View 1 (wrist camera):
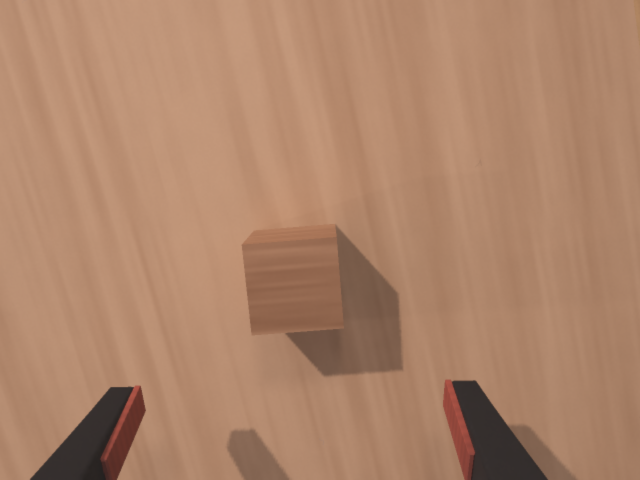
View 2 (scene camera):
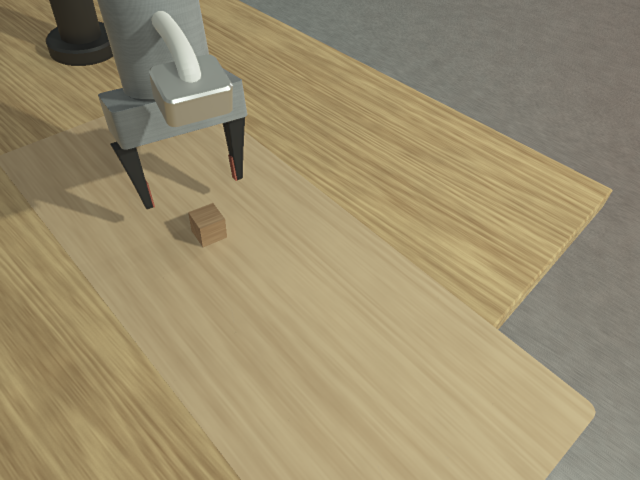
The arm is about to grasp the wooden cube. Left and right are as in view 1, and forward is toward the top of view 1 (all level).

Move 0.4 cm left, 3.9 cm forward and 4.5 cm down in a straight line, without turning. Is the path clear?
No.
